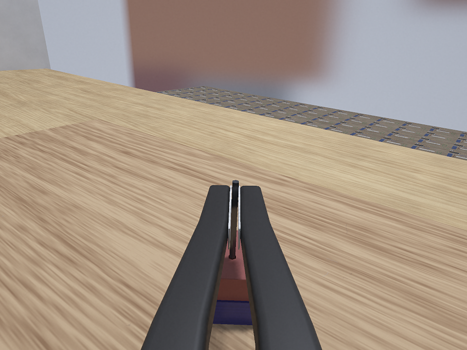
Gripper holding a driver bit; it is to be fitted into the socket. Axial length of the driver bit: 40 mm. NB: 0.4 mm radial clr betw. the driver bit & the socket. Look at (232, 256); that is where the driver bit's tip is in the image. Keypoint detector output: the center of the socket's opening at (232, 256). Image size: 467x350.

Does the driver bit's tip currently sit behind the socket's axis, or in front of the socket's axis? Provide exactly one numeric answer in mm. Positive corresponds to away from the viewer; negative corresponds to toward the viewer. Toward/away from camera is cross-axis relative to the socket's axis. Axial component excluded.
0.0

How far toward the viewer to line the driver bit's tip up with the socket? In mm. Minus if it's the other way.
0.0

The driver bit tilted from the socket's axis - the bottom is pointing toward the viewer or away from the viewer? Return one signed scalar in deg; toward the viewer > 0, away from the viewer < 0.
0

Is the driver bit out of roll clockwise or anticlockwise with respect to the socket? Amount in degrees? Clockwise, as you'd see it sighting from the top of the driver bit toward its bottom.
Hard to tell from this view: somewhere between 30° clockwise and 23° anticlockwise. A closer look or another angle would help.

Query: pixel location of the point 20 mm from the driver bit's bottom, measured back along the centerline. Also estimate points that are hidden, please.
(233, 221)

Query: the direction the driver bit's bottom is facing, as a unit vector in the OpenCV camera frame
[-0.04, 0.91, 0.41]

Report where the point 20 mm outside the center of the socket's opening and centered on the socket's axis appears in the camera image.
(233, 221)

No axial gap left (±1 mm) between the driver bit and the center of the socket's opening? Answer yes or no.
Yes

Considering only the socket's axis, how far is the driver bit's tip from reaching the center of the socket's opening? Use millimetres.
0.2 mm
